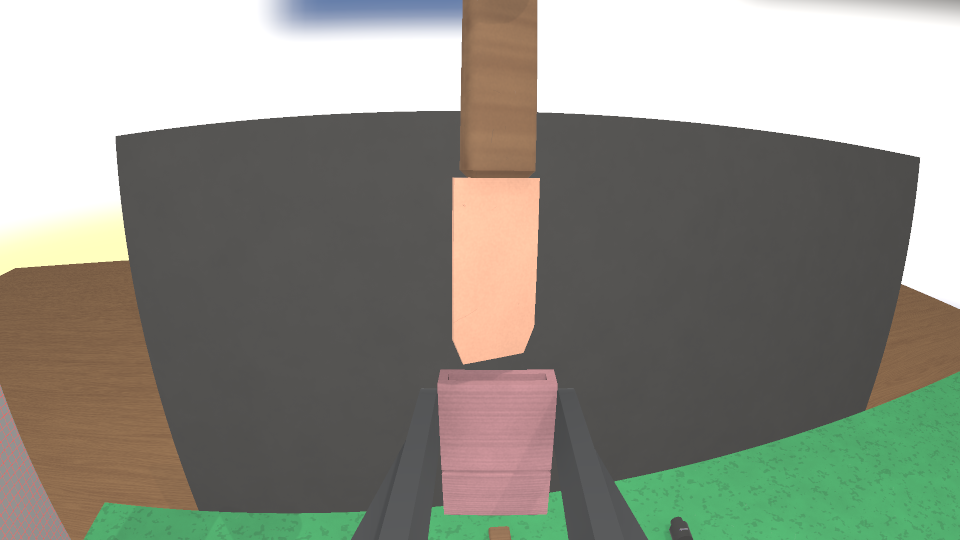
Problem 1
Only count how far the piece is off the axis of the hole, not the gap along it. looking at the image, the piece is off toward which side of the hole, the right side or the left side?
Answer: the left side

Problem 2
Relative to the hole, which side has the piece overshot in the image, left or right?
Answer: Left

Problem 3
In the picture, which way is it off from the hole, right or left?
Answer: left

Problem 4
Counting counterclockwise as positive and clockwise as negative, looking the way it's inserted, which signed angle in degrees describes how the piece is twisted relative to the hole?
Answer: 29.0°

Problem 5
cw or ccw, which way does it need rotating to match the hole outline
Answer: cw

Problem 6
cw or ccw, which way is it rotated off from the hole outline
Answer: ccw

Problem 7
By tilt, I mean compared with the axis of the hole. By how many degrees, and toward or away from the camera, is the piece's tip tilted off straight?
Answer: 2.8 degrees, toward the camera.

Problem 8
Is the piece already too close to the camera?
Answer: Yes

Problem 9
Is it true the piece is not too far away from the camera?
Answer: Yes

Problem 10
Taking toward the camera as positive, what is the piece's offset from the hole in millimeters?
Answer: 3 mm
